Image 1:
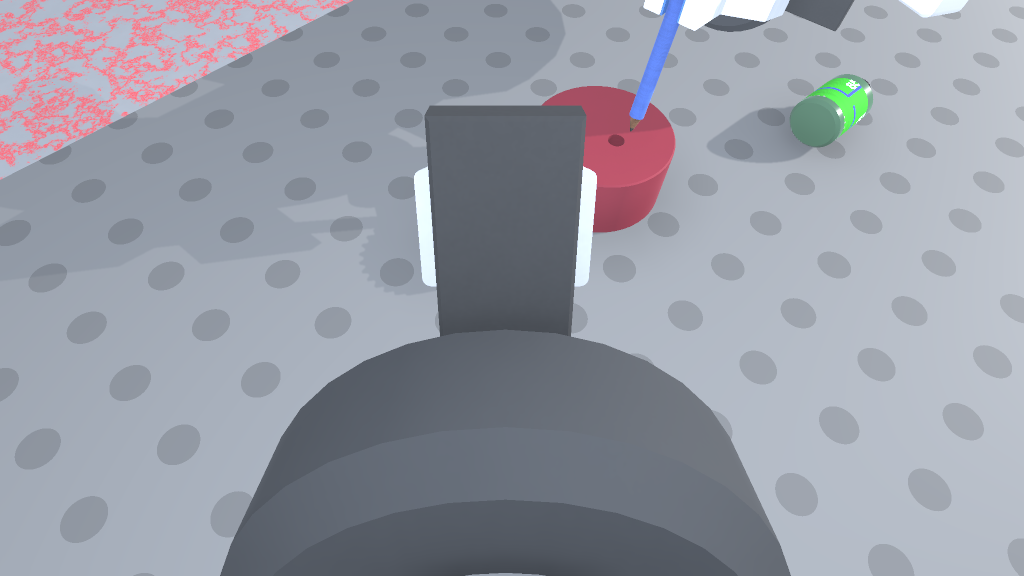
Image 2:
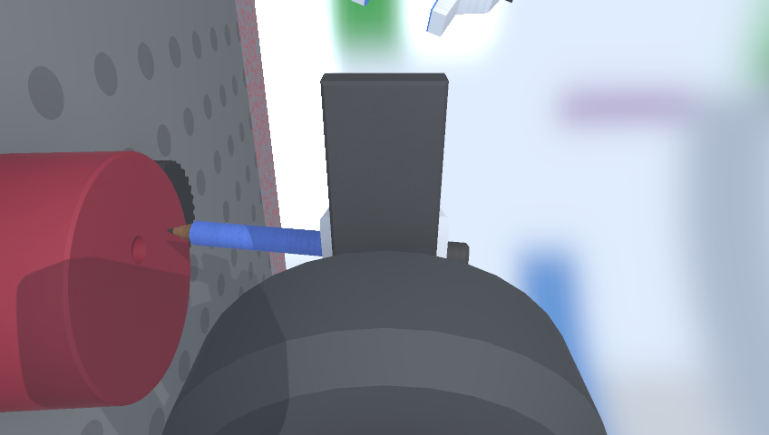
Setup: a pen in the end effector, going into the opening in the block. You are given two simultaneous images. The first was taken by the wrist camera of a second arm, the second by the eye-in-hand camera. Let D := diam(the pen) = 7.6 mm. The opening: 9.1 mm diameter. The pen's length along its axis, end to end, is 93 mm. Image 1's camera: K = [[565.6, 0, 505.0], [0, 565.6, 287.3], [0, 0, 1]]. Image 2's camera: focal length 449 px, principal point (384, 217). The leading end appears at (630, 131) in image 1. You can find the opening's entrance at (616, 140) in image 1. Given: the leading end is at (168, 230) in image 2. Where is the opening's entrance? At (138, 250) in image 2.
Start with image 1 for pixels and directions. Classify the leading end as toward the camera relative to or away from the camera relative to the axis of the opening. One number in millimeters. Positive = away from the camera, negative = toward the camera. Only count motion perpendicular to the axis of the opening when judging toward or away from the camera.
-3

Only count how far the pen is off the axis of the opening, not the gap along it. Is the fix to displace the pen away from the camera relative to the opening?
Yes

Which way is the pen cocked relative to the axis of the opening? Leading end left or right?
Left

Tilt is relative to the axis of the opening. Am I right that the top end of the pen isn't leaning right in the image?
No

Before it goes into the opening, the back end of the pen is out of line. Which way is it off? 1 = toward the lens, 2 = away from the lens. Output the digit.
2

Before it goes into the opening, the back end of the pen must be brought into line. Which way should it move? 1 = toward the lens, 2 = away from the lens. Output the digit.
1
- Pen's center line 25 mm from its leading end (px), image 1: (646, 87)
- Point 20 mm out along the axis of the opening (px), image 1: (623, 111)
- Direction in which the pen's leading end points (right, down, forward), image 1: [-0.16, 0.66, 0.74]
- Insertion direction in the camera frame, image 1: [-0.03, 0.54, 0.84]
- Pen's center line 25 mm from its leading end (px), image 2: (244, 237)
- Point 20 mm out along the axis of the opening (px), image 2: (202, 247)
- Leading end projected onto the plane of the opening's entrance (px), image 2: (133, 231)
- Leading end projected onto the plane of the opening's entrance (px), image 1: (626, 146)

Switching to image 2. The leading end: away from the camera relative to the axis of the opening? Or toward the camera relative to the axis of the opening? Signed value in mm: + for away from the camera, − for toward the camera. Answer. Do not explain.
-3

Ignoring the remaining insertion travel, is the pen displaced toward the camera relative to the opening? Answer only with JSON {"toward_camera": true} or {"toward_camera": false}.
{"toward_camera": true}
